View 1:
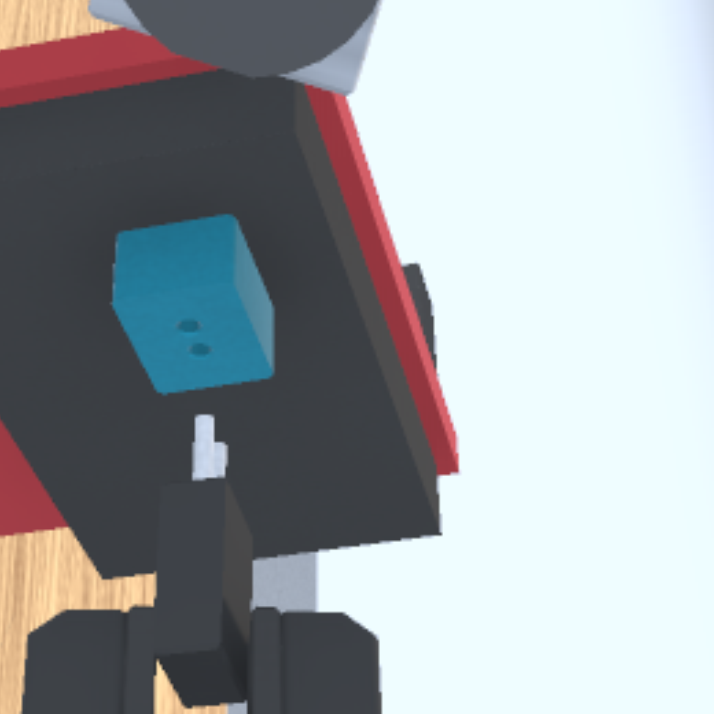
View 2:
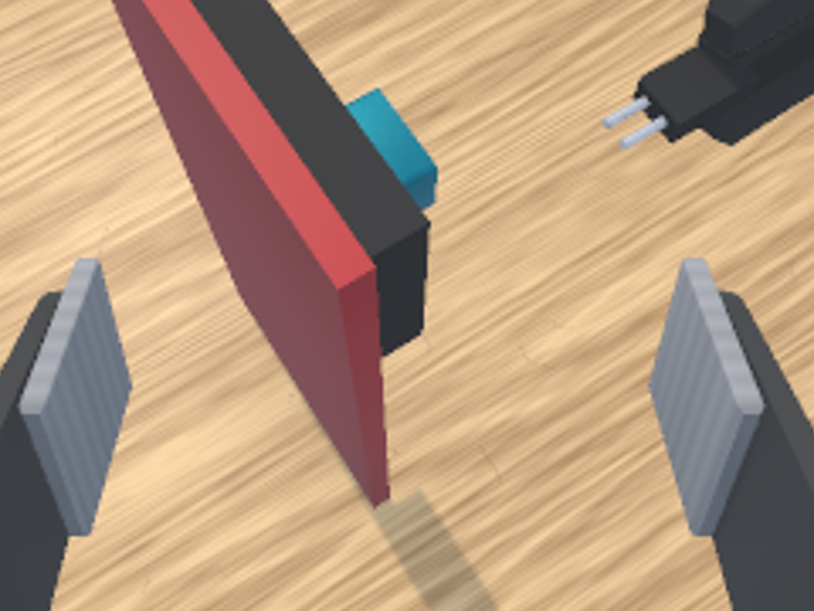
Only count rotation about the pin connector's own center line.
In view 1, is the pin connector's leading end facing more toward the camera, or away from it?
Away
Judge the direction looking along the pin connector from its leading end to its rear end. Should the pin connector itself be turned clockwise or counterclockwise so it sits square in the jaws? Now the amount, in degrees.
Counterclockwise, 15°
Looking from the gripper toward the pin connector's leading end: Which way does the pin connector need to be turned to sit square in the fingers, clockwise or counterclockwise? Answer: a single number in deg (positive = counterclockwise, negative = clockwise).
-15
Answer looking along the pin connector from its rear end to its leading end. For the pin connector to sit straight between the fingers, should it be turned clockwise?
Yes
